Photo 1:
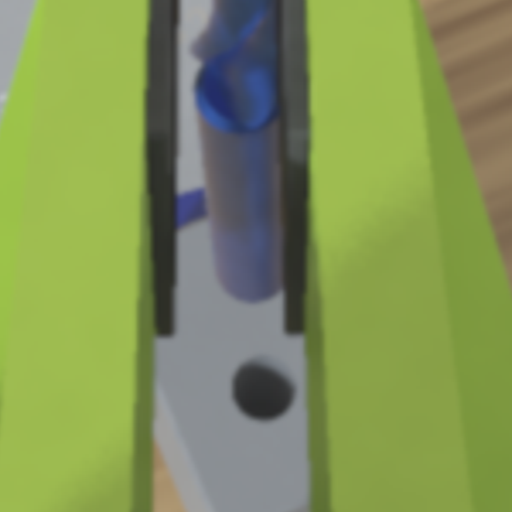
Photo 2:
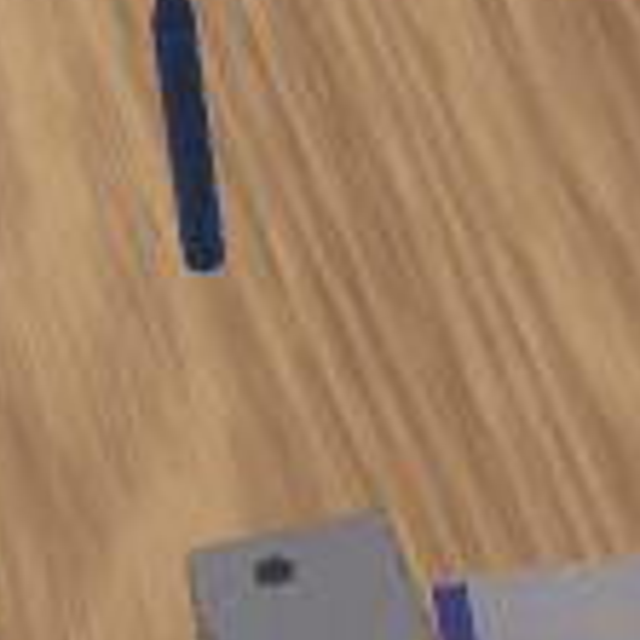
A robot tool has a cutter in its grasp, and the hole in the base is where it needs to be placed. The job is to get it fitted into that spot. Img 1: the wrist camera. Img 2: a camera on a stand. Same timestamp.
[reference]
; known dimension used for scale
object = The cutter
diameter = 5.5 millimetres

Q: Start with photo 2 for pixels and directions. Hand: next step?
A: Shift the cutter 3.4 mm right and 2.4 mm closer to the camera. Then guide it straight in.
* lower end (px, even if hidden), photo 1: (253, 266)
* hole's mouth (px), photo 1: (263, 388)
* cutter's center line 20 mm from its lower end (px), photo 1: (246, 170)
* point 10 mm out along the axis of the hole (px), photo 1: (265, 358)
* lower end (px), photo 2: (204, 262)
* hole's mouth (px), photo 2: (274, 571)
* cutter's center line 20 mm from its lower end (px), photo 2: (186, 125)
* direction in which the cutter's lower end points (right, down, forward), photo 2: [0.05, 0.68, 0.73]
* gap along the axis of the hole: 49.5 mm
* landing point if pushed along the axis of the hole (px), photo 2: (247, 563)
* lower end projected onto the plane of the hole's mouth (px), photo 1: (249, 432)

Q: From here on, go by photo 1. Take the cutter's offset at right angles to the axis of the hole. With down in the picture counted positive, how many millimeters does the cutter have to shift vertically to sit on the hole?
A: -4.0 mm

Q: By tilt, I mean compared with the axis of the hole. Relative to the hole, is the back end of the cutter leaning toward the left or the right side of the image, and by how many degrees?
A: Toward the left side, 1.6 degrees

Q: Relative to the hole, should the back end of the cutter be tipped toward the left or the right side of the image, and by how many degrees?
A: Toward the right side, 1.6 degrees
